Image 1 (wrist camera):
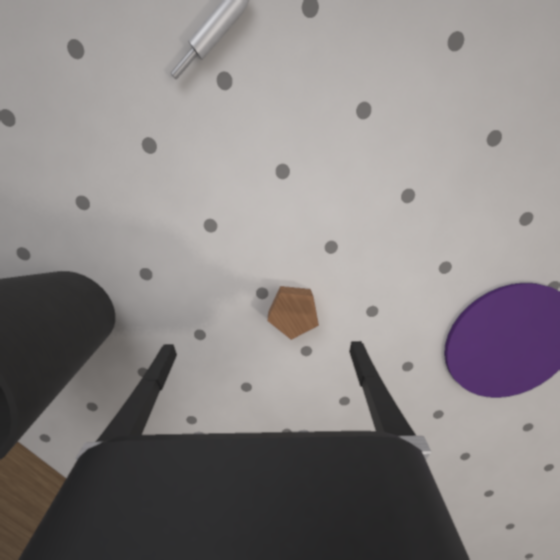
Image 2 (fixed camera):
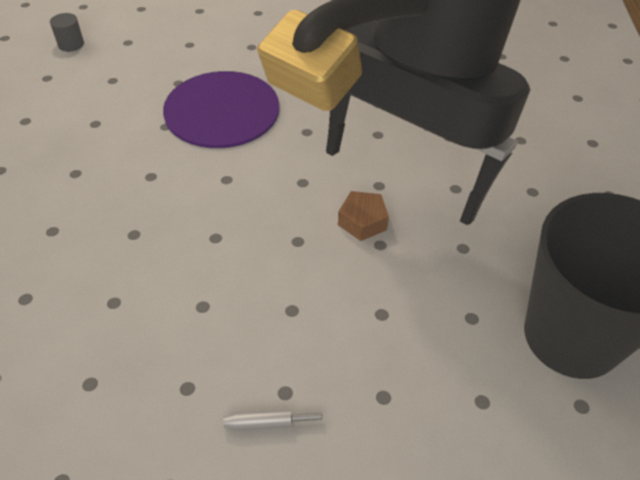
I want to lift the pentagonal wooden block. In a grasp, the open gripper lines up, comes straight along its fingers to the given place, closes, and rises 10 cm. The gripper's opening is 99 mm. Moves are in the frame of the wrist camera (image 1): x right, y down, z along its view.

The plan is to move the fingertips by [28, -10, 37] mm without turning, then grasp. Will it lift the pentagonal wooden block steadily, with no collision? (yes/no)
yes

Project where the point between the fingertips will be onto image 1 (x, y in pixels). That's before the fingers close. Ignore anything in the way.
[305, 319]
